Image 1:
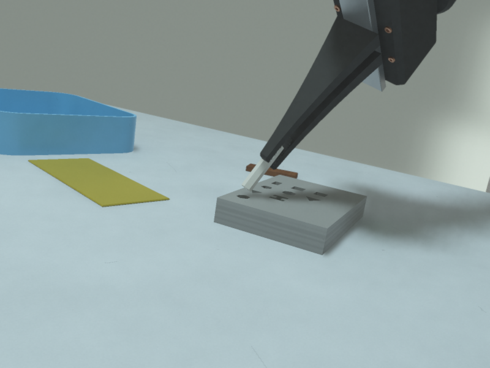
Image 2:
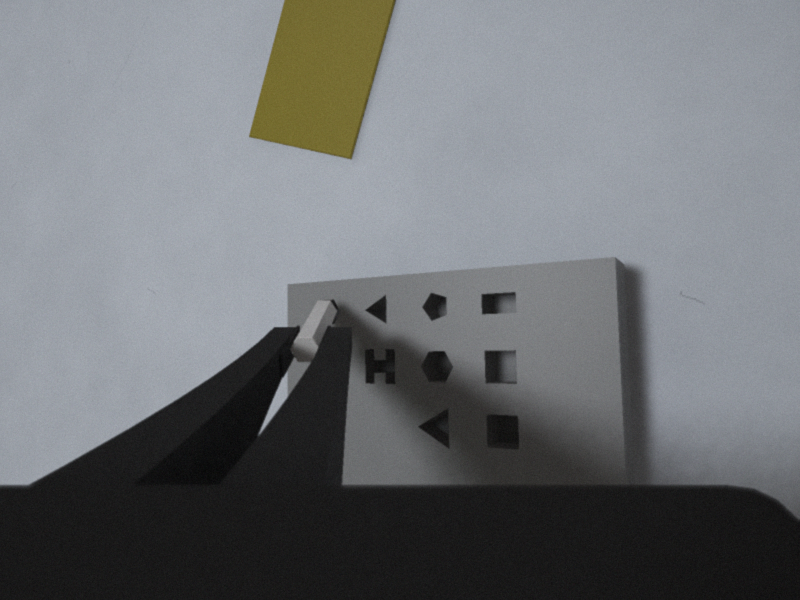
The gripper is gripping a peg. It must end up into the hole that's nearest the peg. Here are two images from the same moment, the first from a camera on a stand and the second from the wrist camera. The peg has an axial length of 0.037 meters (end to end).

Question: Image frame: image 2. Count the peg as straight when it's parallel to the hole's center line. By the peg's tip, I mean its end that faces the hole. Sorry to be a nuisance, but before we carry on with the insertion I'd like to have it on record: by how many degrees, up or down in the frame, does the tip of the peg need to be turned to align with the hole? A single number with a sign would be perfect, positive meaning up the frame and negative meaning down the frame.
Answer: -16°

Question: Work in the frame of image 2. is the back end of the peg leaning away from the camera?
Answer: no

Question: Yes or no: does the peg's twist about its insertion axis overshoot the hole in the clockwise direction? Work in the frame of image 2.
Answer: Yes

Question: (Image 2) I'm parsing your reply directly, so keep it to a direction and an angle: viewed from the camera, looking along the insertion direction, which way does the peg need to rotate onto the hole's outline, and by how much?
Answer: counterclockwise 6°

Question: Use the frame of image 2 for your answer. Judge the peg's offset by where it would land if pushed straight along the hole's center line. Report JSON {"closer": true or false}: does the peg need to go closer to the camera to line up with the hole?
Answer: {"closer": false}
